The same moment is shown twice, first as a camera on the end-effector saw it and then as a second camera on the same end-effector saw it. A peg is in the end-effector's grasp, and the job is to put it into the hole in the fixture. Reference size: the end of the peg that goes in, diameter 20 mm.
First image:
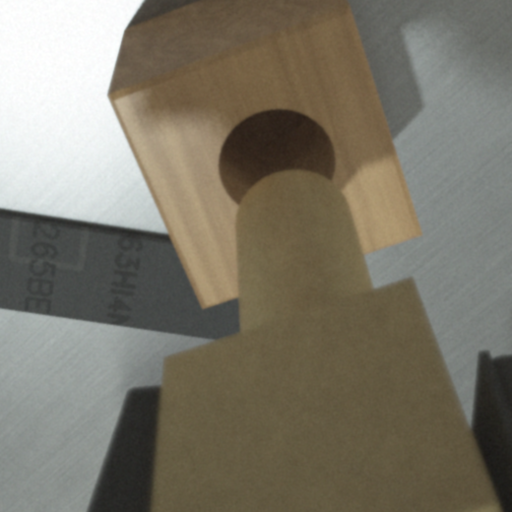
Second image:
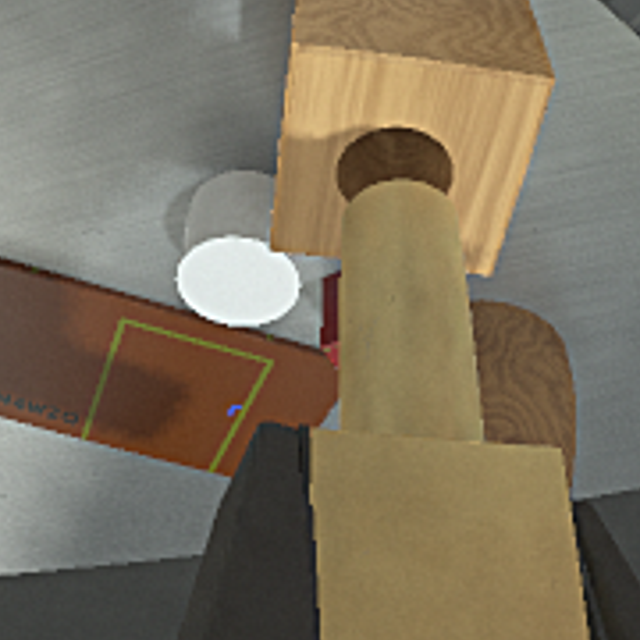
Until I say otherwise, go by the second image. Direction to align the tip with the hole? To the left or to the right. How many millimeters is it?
left, 0.4 mm

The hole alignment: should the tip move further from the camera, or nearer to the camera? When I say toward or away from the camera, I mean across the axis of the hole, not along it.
further

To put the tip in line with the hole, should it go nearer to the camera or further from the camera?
further

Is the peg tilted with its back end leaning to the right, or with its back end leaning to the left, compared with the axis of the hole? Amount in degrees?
0°

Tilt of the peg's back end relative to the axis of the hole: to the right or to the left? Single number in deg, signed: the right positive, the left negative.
0

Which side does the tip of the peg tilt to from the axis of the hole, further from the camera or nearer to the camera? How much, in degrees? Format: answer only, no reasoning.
nearer, 1°

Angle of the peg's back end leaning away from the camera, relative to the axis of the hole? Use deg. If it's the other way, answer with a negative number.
1

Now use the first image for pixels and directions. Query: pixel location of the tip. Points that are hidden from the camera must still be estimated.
[292, 218]

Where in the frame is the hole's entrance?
[277, 164]

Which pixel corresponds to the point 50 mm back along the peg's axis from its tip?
[320, 385]

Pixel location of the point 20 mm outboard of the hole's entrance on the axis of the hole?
[285, 210]

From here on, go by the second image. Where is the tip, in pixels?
[399, 218]

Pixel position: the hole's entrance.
[394, 175]

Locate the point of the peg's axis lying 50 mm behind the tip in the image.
[412, 463]

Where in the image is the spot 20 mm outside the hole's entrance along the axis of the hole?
[398, 246]

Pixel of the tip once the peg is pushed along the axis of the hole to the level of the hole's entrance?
[395, 159]

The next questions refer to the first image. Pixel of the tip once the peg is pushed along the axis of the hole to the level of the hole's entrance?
[285, 180]

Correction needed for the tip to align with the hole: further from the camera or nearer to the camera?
nearer

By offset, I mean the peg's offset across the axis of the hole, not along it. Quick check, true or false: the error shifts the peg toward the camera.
False
